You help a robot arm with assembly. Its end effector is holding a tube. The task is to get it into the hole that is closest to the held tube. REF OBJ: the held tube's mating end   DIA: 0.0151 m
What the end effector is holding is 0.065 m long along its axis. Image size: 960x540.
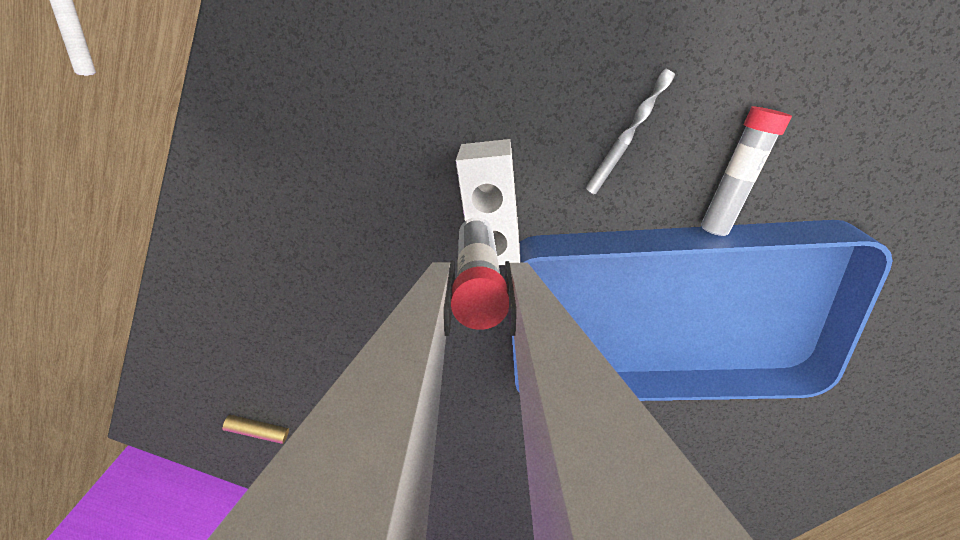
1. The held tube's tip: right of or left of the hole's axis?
left
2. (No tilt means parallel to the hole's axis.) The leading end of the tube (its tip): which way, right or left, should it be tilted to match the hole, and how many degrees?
Right, 4°
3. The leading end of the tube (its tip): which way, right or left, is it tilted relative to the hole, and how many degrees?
Left, 4°
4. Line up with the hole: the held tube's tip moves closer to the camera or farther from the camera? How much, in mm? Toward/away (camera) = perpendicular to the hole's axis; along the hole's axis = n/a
2 mm closer
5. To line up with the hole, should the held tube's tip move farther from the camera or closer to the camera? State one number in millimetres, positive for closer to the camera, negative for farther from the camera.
2
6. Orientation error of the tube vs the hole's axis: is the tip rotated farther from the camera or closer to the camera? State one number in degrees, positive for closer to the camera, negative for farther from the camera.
-7
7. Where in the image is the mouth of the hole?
(487, 198)
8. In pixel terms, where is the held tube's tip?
(476, 232)
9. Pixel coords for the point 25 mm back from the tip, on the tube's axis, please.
(477, 254)
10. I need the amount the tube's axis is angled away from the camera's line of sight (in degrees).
20
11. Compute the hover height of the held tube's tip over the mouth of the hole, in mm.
36
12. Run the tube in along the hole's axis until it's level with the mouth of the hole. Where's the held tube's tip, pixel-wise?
(480, 202)
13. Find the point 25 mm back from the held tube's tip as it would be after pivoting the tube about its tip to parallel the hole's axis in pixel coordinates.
(471, 260)
